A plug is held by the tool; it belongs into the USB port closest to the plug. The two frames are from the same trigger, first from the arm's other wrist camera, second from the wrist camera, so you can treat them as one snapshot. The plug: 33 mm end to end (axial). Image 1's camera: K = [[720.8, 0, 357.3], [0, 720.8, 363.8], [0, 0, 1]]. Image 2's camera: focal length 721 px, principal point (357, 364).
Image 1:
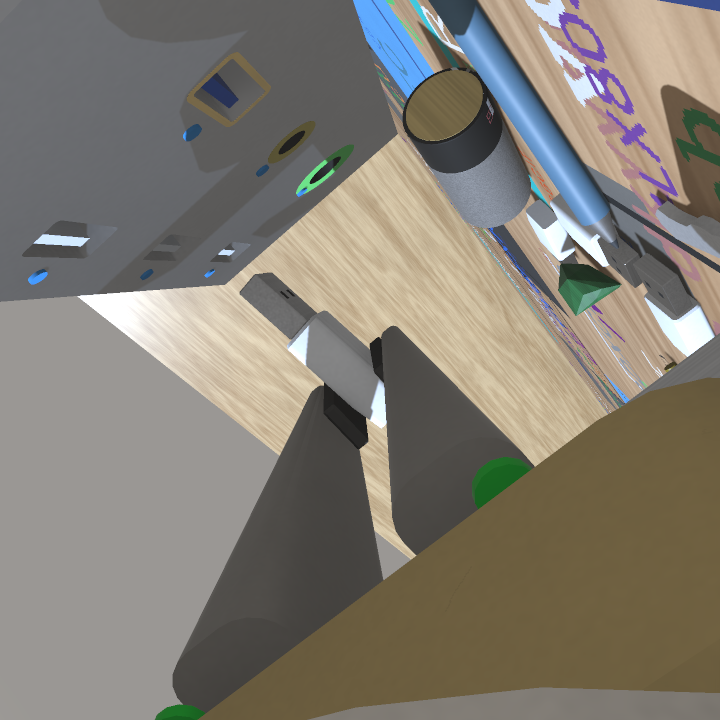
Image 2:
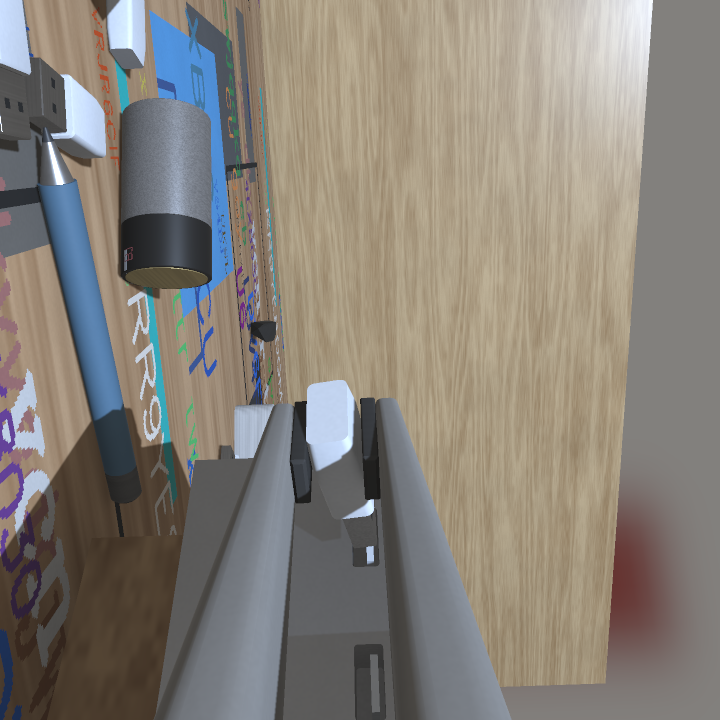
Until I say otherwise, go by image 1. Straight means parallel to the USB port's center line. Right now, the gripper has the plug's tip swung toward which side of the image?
Left

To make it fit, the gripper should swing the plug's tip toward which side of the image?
Right
